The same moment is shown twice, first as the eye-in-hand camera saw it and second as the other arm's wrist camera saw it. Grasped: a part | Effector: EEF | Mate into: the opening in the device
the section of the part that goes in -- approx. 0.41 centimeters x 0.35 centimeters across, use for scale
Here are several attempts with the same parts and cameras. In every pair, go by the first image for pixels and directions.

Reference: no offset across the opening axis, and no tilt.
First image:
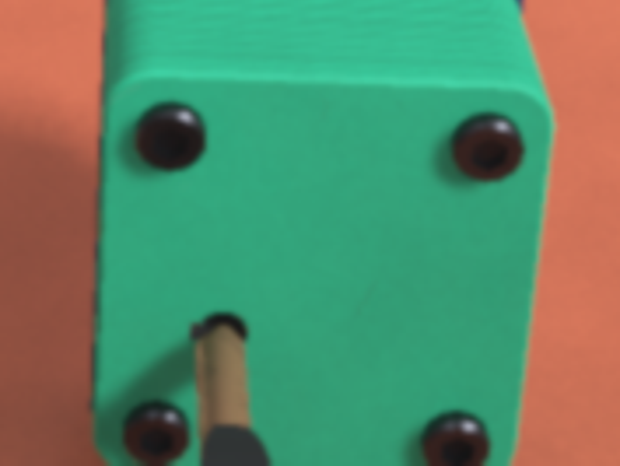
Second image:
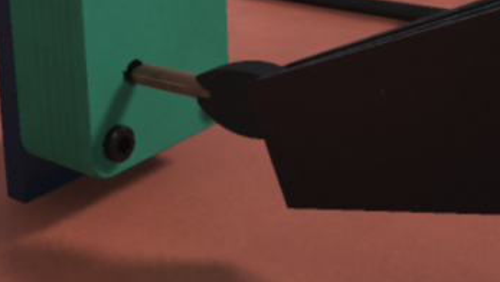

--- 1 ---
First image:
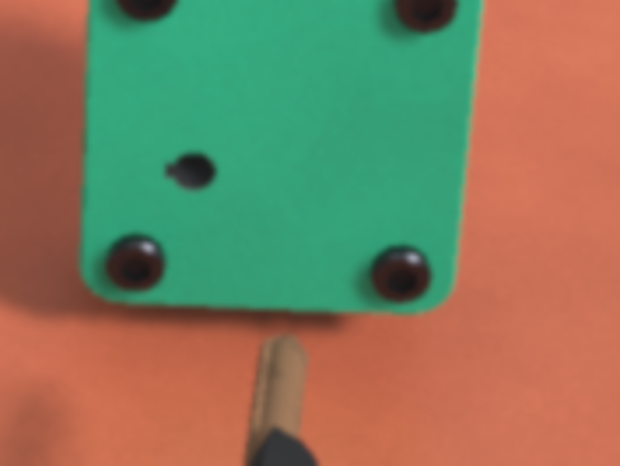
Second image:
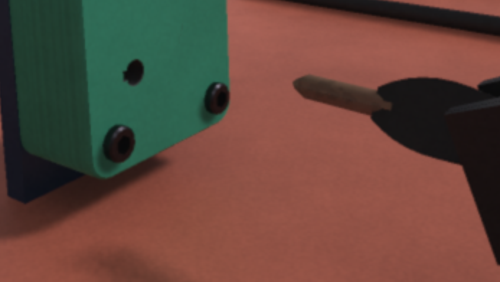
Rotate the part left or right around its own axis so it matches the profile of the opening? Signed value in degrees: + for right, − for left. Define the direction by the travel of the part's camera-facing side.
-25

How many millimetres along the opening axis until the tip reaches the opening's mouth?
25.1 mm

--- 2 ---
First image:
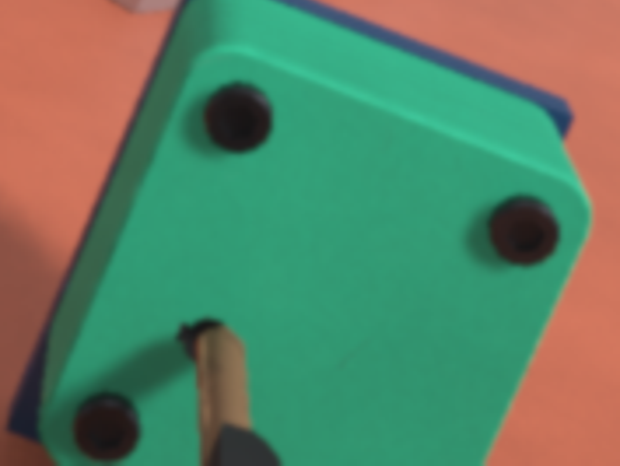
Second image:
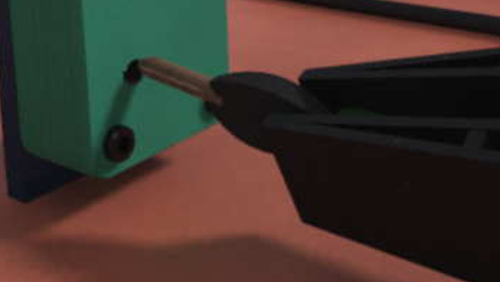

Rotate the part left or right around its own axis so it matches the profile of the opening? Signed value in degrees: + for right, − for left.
2

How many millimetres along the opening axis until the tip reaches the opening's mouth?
0.9 mm

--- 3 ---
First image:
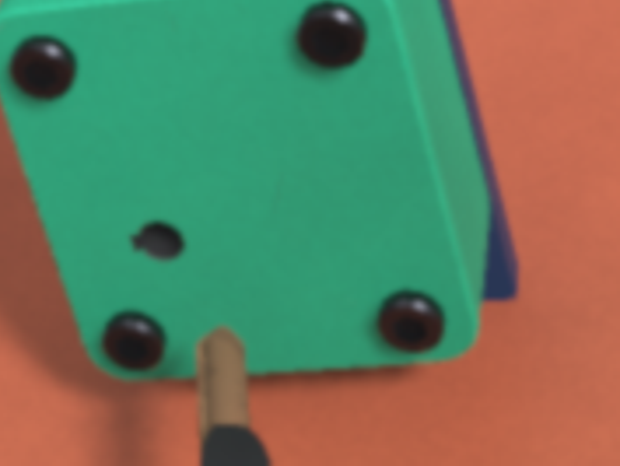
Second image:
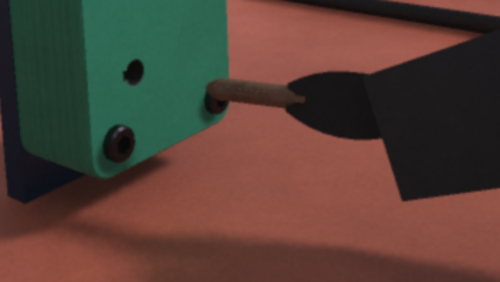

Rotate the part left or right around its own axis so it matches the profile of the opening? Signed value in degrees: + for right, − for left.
-17

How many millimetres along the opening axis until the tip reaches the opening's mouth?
9.5 mm
